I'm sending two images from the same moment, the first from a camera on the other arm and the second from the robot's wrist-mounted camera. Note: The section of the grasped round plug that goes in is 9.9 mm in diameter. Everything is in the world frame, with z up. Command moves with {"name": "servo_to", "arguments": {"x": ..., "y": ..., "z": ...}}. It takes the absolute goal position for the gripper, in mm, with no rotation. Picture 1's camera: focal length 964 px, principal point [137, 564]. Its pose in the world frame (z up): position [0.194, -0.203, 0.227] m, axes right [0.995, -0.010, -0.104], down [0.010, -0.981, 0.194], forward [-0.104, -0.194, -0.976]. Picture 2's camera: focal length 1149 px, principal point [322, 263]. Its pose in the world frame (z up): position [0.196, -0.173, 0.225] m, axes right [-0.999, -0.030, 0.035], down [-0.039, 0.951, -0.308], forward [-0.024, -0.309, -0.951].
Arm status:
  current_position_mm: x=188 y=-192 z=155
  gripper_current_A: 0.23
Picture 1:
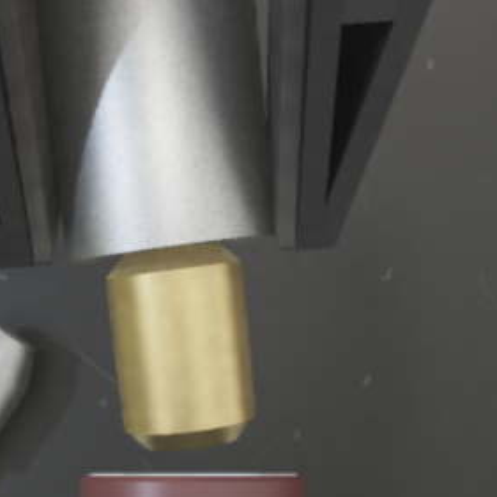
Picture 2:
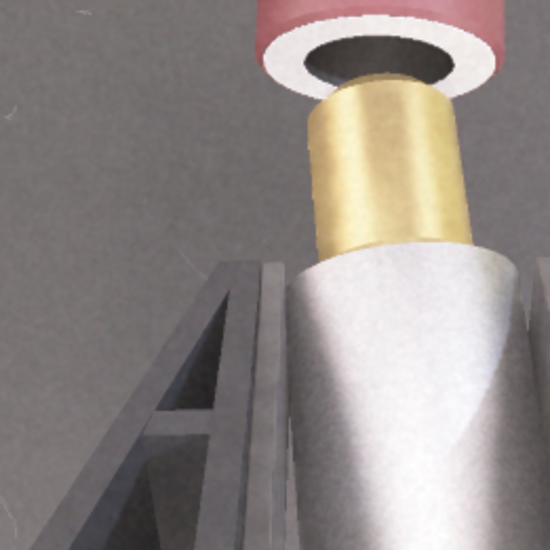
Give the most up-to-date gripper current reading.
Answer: 0.23 A
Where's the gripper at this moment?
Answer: x=188 y=-192 z=155
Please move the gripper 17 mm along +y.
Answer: {"name": "servo_to", "arguments": {"x": 188, "y": -175, "z": 155}}
